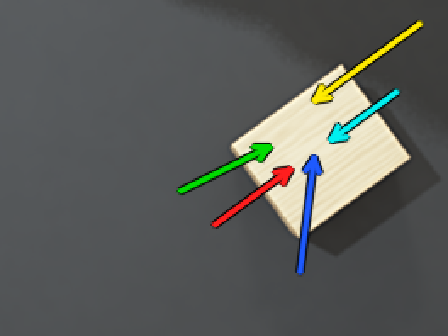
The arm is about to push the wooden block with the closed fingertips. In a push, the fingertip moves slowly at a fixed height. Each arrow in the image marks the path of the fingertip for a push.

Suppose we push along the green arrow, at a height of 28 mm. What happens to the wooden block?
It slides, and turns clockwise by about 15° (seen from above).
